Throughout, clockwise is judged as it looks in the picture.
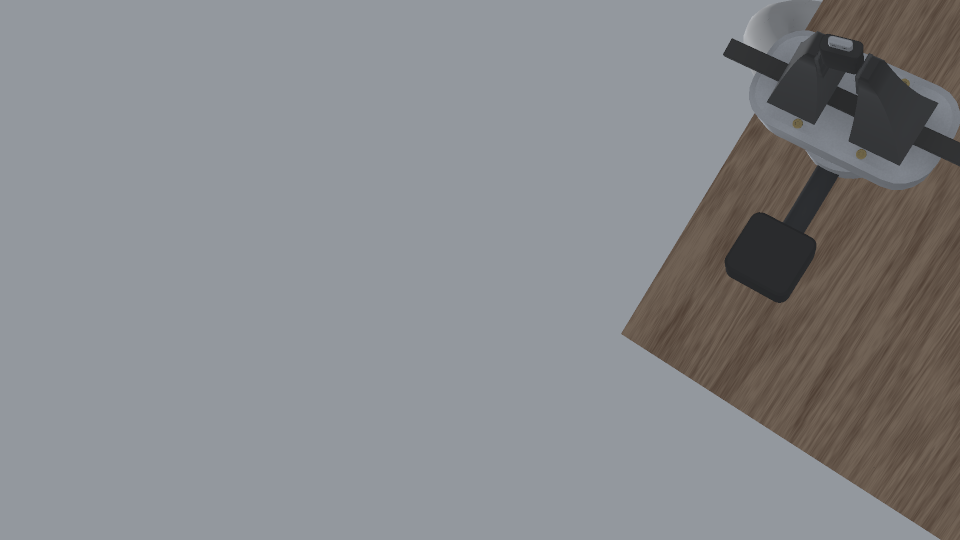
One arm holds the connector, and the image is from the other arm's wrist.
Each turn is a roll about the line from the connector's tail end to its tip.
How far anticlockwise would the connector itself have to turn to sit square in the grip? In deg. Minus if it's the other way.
-9.4
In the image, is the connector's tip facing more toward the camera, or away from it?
Toward
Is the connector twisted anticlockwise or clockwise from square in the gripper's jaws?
Anticlockwise
